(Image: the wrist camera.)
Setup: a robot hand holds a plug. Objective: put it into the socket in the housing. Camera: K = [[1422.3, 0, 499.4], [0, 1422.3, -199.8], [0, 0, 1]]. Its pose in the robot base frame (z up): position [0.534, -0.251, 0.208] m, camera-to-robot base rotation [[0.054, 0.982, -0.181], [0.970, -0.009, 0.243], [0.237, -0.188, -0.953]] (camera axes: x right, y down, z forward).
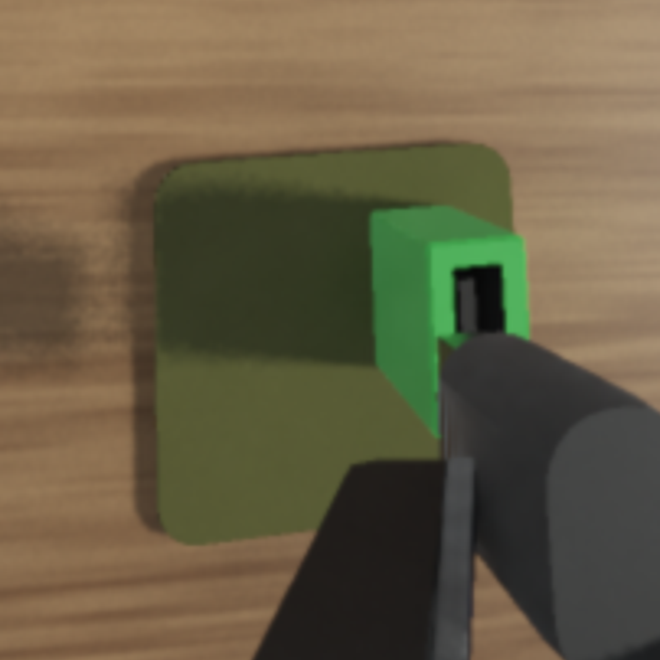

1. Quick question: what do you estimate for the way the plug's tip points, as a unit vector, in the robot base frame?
[0.05, 0.01, -1.00]
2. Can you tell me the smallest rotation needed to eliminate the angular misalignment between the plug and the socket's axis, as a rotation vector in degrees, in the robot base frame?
[-1, 3, 0]
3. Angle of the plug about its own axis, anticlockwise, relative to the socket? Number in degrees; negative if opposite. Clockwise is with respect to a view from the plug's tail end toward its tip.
0
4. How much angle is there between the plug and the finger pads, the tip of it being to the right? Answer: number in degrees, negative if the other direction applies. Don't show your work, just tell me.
-15
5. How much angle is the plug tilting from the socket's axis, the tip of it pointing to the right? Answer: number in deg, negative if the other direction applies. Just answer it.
+1
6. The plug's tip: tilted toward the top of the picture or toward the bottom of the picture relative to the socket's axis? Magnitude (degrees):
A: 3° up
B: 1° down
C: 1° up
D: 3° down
D
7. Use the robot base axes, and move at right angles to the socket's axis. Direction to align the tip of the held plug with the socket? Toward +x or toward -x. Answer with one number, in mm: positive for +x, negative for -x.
-4.3
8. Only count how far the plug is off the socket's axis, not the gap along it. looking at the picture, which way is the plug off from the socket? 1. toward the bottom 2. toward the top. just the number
1
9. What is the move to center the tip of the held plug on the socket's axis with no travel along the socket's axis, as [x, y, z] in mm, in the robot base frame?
[-4.3, 3.3, 0.0]
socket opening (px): (480,335)
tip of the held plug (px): (465,407)
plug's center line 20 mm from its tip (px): (521,455)
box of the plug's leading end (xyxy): [435, 330, 495, 487]
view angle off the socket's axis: 16°
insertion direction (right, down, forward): [-0.24, 0.19, 0.95]
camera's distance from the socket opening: 13.8 cm
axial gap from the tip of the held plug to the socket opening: 7.5 mm
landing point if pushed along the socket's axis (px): (447,389)
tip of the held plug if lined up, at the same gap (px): (500,350)
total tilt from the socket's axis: 3°
